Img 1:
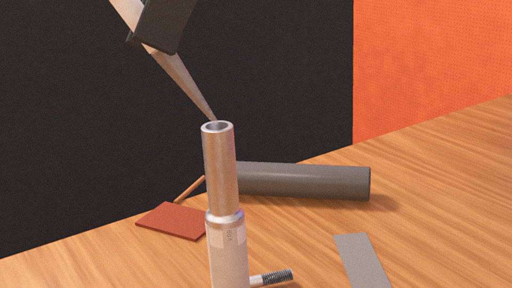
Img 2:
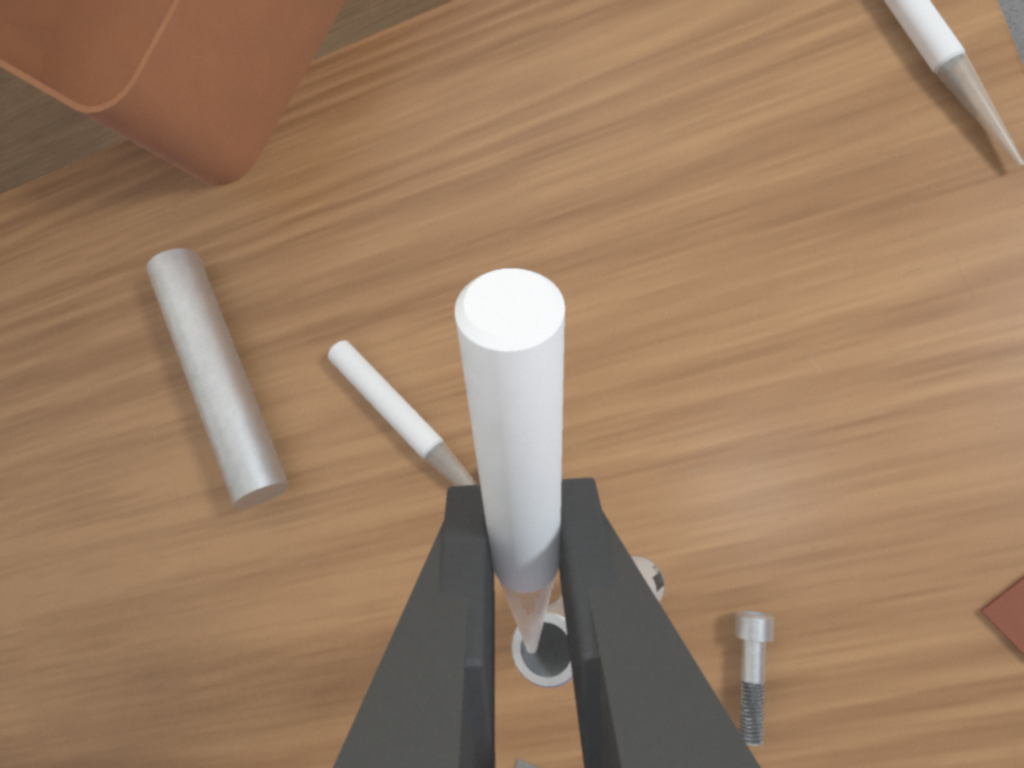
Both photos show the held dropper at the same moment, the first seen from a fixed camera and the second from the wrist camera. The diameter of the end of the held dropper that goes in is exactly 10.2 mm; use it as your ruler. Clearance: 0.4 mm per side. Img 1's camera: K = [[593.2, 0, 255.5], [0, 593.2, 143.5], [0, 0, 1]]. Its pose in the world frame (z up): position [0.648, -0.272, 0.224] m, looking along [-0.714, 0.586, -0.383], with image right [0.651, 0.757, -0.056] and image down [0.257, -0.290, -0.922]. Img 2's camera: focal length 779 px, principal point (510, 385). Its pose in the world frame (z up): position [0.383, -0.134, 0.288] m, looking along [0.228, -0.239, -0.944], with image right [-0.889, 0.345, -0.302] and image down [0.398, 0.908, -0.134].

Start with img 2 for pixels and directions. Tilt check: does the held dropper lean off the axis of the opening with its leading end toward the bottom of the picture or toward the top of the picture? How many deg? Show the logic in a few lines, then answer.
Leading end at (531, 648)
50 mm back along its center line: (524, 544)
If it were straight, that would be at (436, 712)
The difference has a component of 164.1 px toward the top of the picture
At about 6.91 px/mm, that's 164.1 / 6.91 = 23.7 mm
Its back end leans asin(23.7 / 50) = 28° that way, so its leading end points toward the bottom of the picture
So: 28° down

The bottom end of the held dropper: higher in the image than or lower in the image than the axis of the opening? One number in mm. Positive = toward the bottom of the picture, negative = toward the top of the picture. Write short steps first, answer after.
Leading end at (531, 648), opening at (545, 649)
Gap along the axis ≈ 1.7 mm
Pushed straight in, it lands at (533, 646)
Its miss has a component of 2.1 px toward the top of the picture
Scale that way ≈ 5.01 px/mm
Offset = 2.1 / 5.01 = 0.4 mm
So: -0.4

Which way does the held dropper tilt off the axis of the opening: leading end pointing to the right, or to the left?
left
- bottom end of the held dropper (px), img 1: (217, 124)
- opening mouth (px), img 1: (216, 125)
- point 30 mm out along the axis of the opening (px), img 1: (211, 63)
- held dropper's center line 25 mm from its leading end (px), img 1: (184, 81)
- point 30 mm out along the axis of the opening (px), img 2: (500, 682)
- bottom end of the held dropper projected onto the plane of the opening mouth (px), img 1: (217, 127)

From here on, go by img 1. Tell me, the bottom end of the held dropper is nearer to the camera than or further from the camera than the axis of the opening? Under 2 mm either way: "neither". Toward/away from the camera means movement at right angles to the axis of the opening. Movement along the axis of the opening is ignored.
nearer

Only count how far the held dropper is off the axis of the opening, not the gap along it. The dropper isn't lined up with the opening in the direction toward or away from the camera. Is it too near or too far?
Too near
